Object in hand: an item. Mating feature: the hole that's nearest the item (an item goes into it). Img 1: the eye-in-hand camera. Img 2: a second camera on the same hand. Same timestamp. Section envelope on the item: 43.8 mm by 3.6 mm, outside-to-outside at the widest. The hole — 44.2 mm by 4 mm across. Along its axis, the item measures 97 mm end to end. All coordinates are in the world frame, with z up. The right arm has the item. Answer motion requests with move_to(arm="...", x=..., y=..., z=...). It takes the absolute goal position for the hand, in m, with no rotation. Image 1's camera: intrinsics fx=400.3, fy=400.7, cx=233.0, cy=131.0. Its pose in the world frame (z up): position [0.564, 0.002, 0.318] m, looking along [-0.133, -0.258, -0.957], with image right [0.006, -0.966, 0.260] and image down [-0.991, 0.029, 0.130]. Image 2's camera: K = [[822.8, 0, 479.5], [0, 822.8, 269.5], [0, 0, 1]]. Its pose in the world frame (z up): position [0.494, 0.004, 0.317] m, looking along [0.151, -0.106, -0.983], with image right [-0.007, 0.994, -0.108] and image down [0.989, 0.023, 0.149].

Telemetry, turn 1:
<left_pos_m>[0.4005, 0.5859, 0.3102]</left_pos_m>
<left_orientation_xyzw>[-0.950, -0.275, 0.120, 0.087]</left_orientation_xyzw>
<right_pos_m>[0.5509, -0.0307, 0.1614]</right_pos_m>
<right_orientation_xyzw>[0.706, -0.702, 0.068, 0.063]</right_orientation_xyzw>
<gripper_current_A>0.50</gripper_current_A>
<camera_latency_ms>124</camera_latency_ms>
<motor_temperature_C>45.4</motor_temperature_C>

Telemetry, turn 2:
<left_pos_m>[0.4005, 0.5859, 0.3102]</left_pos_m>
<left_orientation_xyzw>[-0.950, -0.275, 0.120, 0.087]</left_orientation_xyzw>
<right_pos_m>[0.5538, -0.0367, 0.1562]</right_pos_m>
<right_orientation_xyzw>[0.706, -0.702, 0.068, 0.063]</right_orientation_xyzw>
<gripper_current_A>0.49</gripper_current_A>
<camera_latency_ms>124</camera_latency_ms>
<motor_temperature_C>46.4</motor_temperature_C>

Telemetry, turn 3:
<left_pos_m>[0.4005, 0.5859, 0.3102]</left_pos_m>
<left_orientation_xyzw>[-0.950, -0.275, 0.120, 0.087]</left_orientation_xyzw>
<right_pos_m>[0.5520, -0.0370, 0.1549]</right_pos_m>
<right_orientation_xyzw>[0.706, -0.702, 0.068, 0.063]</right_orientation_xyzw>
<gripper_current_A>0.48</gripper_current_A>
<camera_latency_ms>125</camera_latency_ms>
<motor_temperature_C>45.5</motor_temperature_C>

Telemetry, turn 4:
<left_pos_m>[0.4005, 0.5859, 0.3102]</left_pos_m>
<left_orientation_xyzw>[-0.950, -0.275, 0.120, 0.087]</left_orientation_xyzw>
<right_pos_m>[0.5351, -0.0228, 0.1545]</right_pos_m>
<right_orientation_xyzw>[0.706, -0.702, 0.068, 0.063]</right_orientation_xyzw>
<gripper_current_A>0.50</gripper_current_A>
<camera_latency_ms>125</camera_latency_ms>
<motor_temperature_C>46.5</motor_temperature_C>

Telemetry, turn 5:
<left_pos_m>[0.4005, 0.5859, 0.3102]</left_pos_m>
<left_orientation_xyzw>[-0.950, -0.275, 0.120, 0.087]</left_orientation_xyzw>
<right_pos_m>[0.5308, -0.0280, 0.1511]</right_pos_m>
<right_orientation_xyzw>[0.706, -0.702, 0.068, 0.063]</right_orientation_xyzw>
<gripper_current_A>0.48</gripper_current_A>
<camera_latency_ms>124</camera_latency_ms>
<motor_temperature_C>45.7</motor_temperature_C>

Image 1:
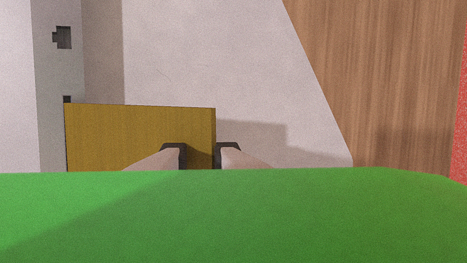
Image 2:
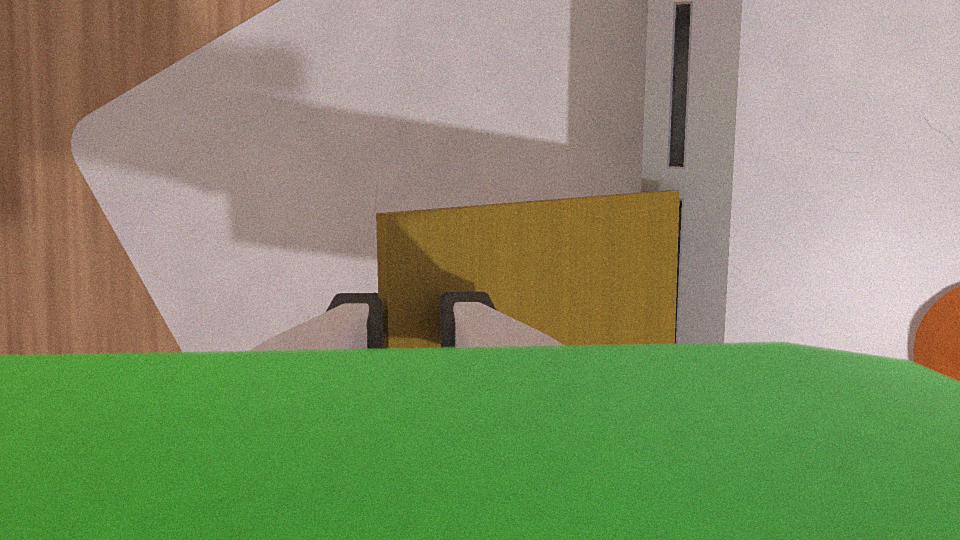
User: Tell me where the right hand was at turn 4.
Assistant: [0.5351, -0.0228, 0.1545]
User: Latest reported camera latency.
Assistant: 124 ms
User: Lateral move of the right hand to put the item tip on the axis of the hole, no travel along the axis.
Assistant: move_to(arm="right", x=0.5341, y=-0.0281, z=0.1511)
